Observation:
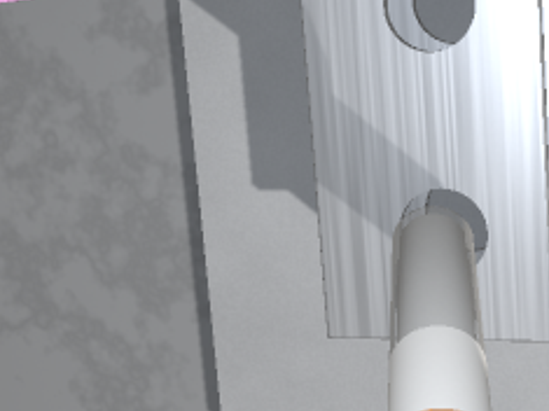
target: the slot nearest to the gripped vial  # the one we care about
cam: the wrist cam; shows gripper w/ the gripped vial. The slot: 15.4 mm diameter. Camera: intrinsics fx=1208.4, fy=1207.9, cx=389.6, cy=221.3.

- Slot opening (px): (443,233)
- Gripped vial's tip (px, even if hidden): (432,239)
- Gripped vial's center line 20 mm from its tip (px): (435,302)
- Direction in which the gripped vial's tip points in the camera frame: [0.01, -0.45, 0.89]
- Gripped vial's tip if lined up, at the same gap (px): (435,240)
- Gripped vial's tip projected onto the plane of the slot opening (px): (440,232)
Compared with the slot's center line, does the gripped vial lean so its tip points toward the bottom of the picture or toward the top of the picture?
Up
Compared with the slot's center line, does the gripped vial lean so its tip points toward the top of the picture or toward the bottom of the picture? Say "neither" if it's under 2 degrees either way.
Up
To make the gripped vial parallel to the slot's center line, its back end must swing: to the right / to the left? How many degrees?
Left, 14 degrees
